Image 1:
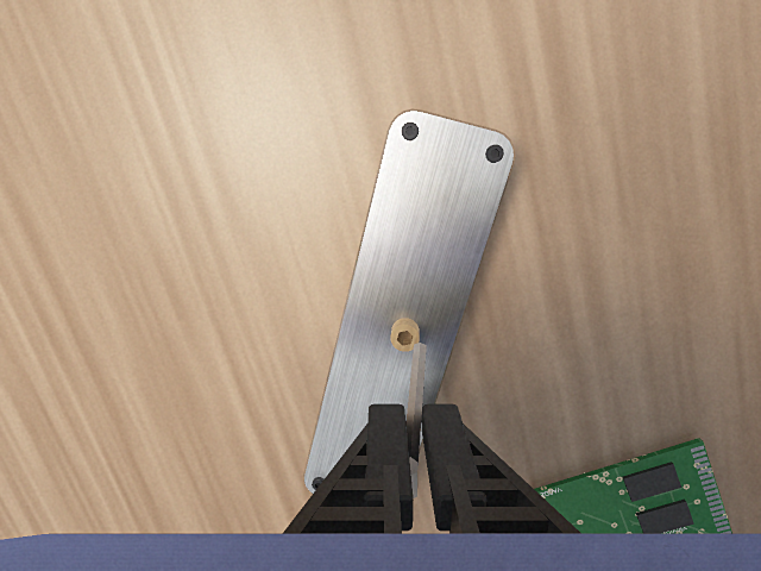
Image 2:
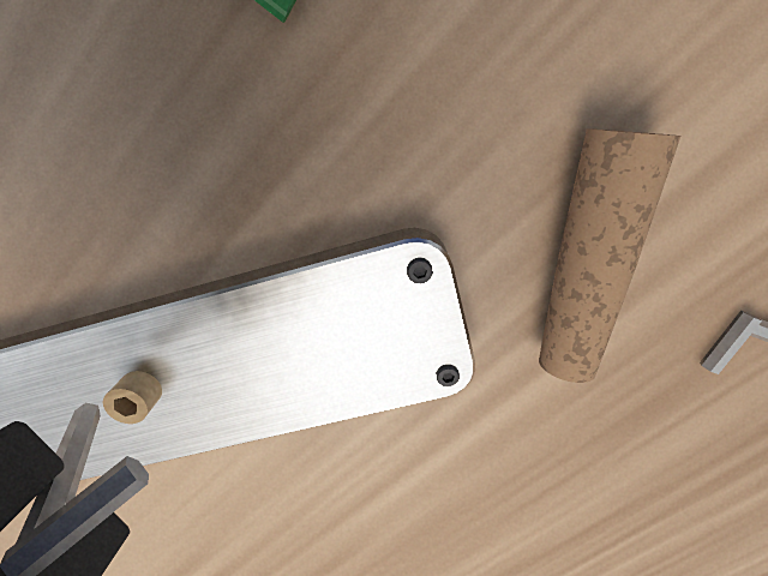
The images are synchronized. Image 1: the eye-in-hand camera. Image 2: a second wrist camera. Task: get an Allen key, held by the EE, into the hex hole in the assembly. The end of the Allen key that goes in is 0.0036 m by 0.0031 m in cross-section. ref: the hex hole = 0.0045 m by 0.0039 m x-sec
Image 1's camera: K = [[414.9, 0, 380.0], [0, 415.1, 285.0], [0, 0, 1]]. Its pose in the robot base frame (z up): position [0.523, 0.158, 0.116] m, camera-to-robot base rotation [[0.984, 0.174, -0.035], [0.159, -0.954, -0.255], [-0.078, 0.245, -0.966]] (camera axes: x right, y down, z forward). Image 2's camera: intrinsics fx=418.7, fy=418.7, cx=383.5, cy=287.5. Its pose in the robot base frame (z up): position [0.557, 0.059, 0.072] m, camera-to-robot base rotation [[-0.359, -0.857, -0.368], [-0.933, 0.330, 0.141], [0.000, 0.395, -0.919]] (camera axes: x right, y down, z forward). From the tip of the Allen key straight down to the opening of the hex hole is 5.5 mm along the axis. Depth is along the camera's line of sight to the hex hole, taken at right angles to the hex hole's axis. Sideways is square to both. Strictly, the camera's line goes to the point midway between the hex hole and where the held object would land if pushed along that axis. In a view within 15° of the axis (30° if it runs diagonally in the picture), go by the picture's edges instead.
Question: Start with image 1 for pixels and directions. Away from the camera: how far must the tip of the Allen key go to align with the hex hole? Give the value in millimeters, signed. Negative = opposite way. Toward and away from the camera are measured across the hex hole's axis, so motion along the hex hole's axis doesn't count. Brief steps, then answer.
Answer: Image 1: tip at (420, 346), hex hole at (404, 338)
Image 2: tip at (88, 412), hex hole at (125, 406)
Let g be the gap along the axis, d the offset away from image 1's camera, and s the offset to the right in image 1
s ≈ 3.9 mm
In image 1 it looks 1.8 mm out along the axis: 0.37 g + 0.93 d - 0.05 s = 1.8
In image 2 it looks 3.4 mm out along the axis: 0.74 g - 0.64 d - 0.18 s = 3.4
Solving: g = 5.5 mm, d = 0.0 mm
Answer: 0.0

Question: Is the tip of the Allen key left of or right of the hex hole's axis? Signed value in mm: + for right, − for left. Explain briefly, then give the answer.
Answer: Tip at (420, 346), hex hole at (404, 338)
Gap along the axis ≈ 5.5 mm
Pushed straight in, it lands at (419, 338)
Its miss has a component of 14.9 px right
Scale that way ≈ 3.81 px/mm
Offset = 14.9 / 3.81 = 3.9 mm
Answer: 3.9

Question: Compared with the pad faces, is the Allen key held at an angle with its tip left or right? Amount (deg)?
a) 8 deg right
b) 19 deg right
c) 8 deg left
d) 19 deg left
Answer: a

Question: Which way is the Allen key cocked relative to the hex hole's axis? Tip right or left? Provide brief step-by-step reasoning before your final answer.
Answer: Tip at (420, 346)
20 mm back along its center line: (413, 419)
If it were straight, that would be at (421, 384)
The difference has a component of 6.9 px left
At about 4.8 px/mm, that's 6.9 / 4.8 = 1.4 mm
Its tail end leans asin(1.4 / 20) = 4° that way, so its tip points right
Answer: Right

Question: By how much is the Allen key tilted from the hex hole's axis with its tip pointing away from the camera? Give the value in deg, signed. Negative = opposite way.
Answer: -29

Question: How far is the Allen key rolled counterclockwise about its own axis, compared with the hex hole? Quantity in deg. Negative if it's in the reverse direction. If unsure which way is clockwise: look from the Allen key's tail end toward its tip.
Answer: 14

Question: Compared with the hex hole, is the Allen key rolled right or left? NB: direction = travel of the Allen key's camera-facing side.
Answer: Left
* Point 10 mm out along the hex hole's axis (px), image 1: (404, 353)
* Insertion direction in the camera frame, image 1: [0.08, -0.24, 0.97]
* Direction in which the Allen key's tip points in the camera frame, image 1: [0.13, -0.68, 0.72]
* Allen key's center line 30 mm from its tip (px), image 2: (37, 545)
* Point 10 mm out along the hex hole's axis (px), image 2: (88, 449)
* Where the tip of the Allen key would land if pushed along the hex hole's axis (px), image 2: (108, 391)

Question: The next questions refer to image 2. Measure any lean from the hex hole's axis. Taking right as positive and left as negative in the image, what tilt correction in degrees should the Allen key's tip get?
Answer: 11°

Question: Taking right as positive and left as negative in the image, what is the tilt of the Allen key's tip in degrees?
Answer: -11°
